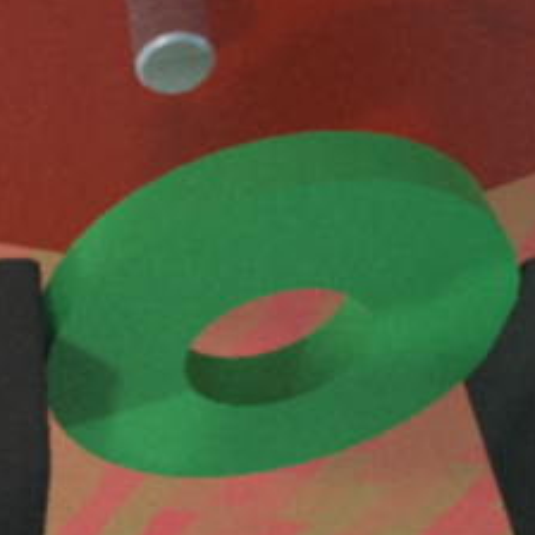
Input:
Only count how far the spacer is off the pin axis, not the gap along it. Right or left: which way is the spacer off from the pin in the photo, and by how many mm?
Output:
Right, 3.7 mm
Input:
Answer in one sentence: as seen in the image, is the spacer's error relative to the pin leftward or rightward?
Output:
Its error is rightward.
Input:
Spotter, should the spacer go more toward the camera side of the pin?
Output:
Yes
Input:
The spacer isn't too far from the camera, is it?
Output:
Yes, it is.
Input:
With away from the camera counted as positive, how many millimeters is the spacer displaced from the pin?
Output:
6.3 mm
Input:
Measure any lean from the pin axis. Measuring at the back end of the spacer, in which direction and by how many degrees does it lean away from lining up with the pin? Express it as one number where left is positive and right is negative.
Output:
-7°
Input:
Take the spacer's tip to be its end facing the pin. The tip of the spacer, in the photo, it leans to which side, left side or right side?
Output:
left
